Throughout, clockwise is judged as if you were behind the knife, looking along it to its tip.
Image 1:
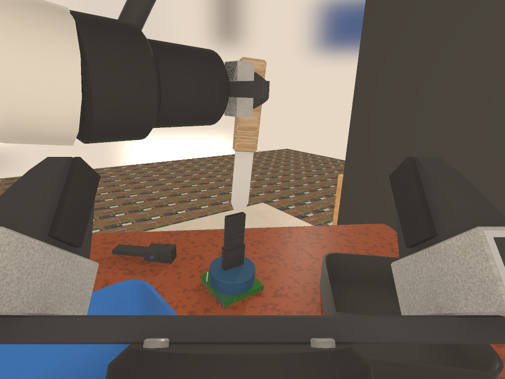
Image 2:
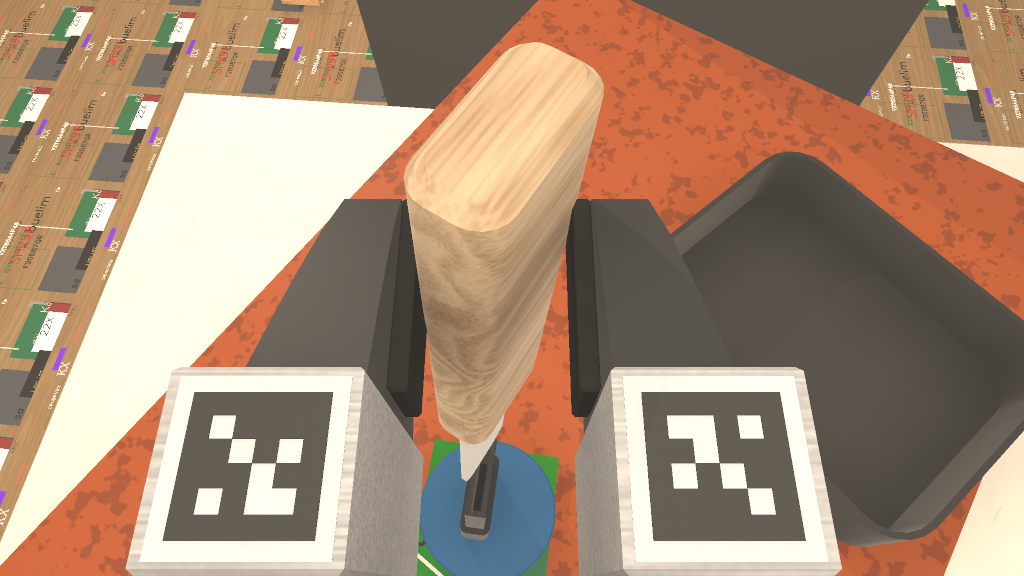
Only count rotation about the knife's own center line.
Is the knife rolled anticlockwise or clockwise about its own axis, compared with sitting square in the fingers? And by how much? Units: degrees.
clockwise, 31°
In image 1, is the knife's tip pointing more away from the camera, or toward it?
away
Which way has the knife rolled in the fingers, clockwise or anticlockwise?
clockwise
